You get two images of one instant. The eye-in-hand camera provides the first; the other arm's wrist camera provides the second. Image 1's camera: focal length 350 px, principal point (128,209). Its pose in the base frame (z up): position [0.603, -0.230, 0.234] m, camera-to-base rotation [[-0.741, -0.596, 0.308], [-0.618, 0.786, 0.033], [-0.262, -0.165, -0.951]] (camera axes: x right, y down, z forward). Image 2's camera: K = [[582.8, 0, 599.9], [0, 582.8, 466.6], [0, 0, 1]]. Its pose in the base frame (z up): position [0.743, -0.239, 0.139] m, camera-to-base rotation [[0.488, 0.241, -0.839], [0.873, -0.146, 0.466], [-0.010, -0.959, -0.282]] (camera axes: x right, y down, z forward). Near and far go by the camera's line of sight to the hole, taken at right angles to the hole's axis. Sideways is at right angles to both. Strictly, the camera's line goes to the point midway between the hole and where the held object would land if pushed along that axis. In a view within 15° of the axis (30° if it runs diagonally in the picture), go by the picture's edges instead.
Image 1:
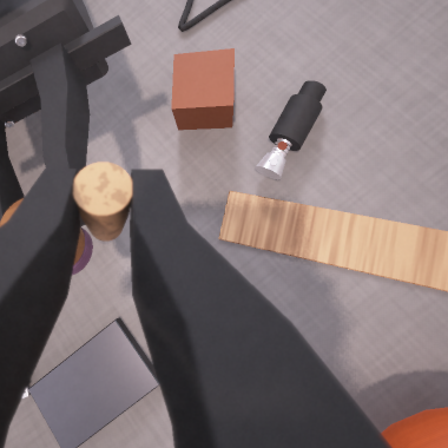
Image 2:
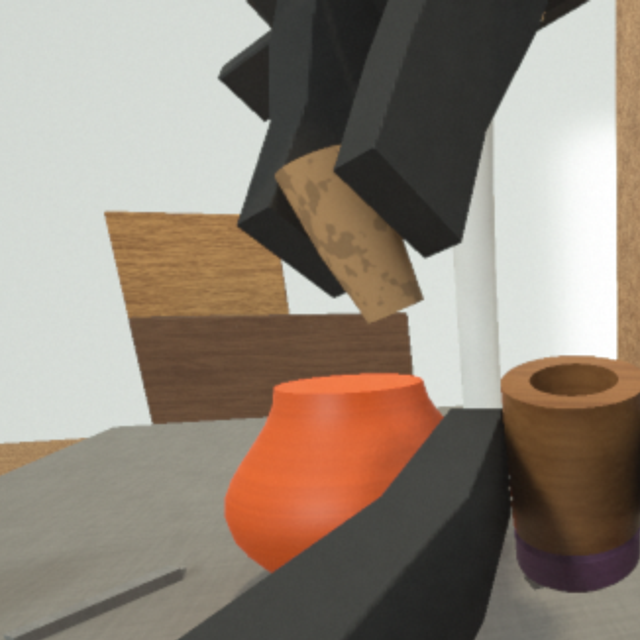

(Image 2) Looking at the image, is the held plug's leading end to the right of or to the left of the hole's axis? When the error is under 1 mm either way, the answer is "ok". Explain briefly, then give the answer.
Tip at (396,311), hole at (574,378)
Gap along the axis ≈ 6.2 mm
Pushed straight in, it lands at (402,346)
Its miss has a component of 166.0 px left
Scale that way ≈ 6.25 px/mm
Offset = 166.0 / 6.25 = 26.6 mm
=> Left
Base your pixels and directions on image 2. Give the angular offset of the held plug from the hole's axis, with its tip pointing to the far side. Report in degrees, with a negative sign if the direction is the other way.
-10
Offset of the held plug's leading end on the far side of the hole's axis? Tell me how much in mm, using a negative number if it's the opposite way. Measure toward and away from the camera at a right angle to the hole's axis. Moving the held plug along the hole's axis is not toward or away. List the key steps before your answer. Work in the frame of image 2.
Image 2: tip at (396,311), hole at (574,378)
Image 1: tip at (106,225), hole at (24,225)
Let g be the gap along the axis, d the offset away from image 2's camera, and s the offset to the right in image 2
s ≈ -26.6 mm
In image 2 it looks 11.9 mm out along the axis: 0.93 g + 0.35 d + 0.06 s = 11.9
In image 1 it looks -20.1 mm out along the axis: 0.66 g - 0.64 d + 0.39 s = -20.1
Solving: g = 6.3 mm, d = 21.7 mm
=> 21.7
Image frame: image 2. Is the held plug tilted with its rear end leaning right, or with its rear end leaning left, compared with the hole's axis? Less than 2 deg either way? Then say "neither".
Left
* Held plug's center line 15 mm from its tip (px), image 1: (104,203)
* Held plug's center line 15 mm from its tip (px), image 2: (350,221)
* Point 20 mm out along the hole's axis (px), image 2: (570,238)
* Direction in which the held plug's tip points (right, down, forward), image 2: [0.36, 0.85, 0.38]
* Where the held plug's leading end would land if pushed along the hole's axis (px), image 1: (113,231)
